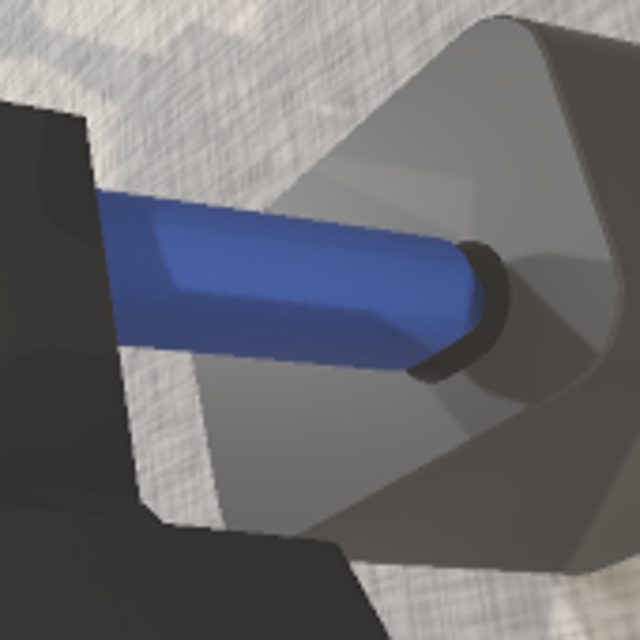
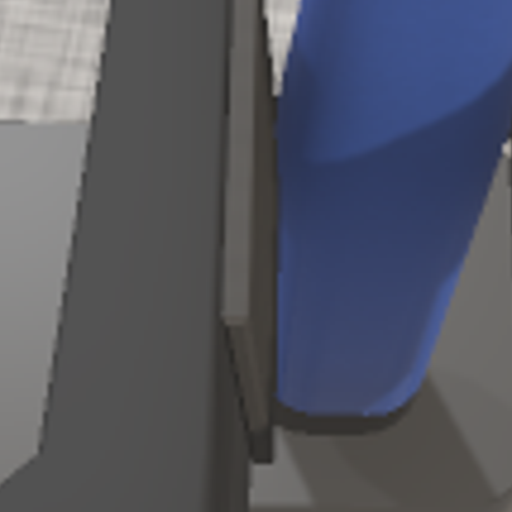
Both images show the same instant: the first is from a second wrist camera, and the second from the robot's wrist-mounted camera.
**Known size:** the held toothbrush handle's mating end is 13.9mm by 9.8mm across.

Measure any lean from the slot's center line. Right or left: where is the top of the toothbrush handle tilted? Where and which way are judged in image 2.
right
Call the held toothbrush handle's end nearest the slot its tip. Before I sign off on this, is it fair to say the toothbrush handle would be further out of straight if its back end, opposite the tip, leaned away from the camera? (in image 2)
No
